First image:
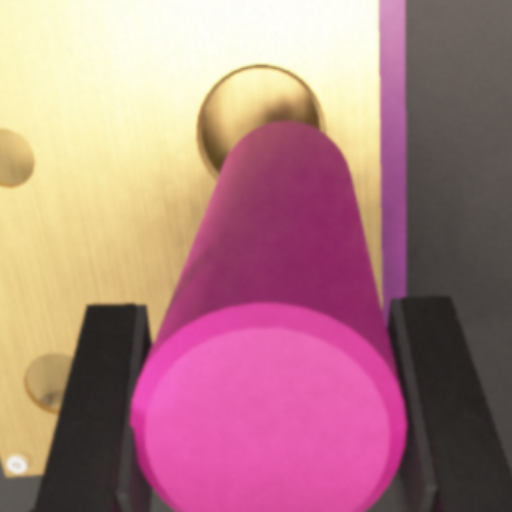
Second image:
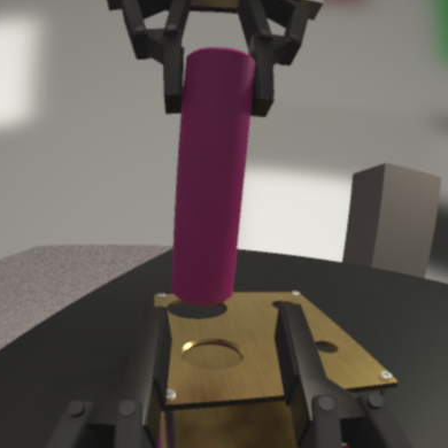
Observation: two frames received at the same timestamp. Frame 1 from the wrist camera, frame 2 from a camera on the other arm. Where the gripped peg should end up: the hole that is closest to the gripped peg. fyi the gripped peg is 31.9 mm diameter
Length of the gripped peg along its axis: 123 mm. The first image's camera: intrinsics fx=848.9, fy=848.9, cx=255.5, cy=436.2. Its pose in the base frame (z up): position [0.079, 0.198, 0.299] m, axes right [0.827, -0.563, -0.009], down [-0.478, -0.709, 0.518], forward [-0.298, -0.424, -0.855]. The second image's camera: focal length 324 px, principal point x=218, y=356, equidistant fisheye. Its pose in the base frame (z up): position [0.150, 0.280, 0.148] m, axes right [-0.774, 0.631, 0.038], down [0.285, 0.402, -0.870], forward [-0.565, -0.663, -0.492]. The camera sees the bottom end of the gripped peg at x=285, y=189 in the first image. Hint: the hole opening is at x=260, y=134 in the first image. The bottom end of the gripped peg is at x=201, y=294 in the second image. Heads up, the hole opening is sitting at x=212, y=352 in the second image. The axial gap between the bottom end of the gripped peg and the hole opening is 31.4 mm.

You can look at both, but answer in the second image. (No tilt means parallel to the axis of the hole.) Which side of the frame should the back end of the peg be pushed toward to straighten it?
Left
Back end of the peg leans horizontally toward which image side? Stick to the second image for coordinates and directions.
Right
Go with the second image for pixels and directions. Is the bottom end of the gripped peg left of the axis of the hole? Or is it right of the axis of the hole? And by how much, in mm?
left, 7 mm
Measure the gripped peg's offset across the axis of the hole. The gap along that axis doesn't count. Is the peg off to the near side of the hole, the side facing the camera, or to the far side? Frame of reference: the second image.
far
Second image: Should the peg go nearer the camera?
Yes
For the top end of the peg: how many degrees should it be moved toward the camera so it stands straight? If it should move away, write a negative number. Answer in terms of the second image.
-2°
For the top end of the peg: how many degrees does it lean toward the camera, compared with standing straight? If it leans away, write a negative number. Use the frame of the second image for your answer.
+2°
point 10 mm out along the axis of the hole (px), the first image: x=260, y=142
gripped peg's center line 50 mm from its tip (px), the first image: x=281, y=251
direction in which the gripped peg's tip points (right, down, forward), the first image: [0.05, -0.49, 0.87]
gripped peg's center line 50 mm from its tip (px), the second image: x=208, y=199
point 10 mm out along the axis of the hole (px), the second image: x=213, y=336
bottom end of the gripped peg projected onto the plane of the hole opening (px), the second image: x=201, y=347
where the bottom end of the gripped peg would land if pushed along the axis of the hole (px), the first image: x=283, y=158
